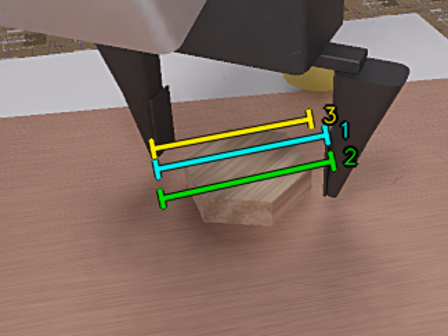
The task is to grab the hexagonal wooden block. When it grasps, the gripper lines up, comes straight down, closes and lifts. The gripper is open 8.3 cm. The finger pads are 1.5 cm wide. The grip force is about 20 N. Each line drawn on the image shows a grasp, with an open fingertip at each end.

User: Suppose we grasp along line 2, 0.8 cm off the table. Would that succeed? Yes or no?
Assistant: Yes
